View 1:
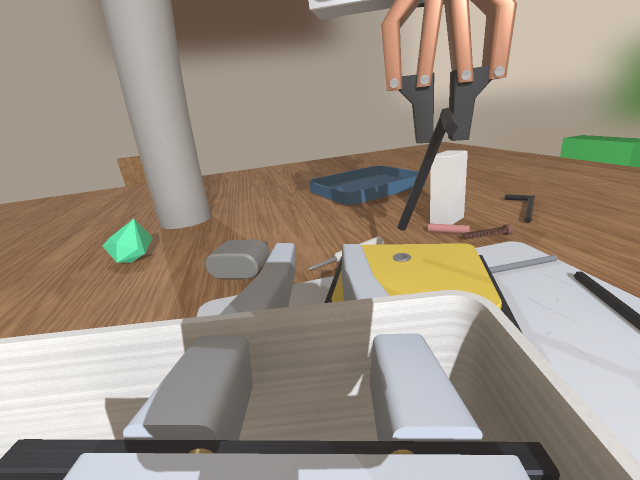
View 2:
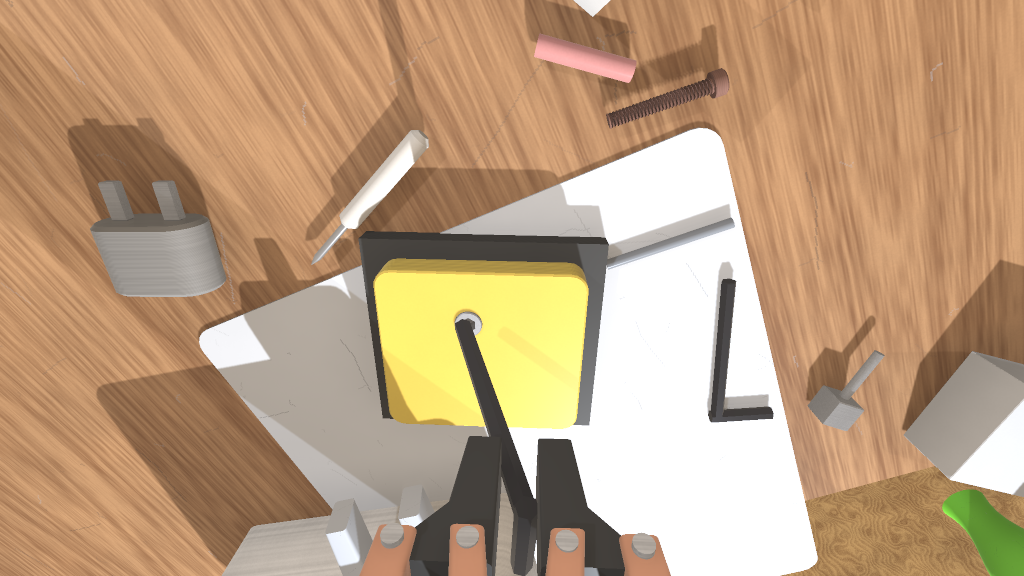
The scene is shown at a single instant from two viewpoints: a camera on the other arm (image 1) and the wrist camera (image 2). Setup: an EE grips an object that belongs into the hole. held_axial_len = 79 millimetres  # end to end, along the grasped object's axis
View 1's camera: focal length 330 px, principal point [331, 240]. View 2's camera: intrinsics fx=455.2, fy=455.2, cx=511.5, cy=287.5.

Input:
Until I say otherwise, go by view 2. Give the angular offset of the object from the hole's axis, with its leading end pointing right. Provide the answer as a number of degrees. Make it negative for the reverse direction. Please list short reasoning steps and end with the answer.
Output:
Leading end at [462, 324]
50 mm back along its center line: [498, 432]
If it were straight, that would be at [437, 414]
The difference has a component of 64.2 px right
At about 3.54 px/mm, that's 64.2 / 3.54 = 18.1 mm
Its back end leans asin(18.1 / 50) = 21° that way, so its leading end points left
So: -21
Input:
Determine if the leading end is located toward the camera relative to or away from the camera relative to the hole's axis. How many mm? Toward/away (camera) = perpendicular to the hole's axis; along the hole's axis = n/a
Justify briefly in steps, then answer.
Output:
View 2: leading end at [462, 324], hole at [468, 325]
View 1: leading end at [401, 228], hole at [401, 256]
Let g be the gap along the axis, d the offset away from view 2's camera, and s the offset to the right in view 2
s ≈ -2.3 mm
In view 2 it looks 0.4 mm out along the axis: 0.51 g + 0.86 d + 0.01 s = 0.4
In view 1 it looks 18.6 mm out along the axis: 0.9 g - 0.42 d - 0.11 s = 18.6
Solving: g = 16.1 mm, d = -9.1 mm
So: Toward, 9.1 mm
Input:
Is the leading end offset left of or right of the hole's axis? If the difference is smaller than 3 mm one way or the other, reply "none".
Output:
none
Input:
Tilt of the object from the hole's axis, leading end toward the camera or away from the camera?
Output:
Toward
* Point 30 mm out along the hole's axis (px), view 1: [400, 213]
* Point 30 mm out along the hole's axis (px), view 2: [457, 366]
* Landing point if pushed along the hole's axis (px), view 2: [467, 305]
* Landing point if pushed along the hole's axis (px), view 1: [401, 250]
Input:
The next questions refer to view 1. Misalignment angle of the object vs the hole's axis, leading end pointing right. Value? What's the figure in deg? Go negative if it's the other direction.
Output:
-19
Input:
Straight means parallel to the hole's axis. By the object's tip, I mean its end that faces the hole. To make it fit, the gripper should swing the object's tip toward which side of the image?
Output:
Right
